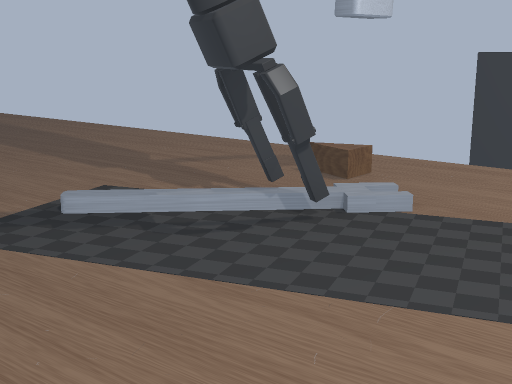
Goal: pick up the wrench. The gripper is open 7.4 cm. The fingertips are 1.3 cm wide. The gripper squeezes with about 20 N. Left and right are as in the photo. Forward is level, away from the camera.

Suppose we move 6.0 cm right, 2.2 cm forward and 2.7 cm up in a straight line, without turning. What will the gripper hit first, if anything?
Nothing
